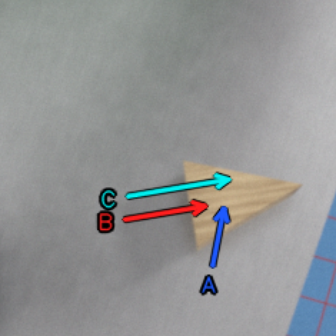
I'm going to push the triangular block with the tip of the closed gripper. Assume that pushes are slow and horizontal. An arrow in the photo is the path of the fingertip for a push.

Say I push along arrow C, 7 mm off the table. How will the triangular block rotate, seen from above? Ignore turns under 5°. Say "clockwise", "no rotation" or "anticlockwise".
clockwise

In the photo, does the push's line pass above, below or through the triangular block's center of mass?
Above it

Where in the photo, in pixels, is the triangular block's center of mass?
[226, 202]

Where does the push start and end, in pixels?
From [128, 196] to [228, 179]
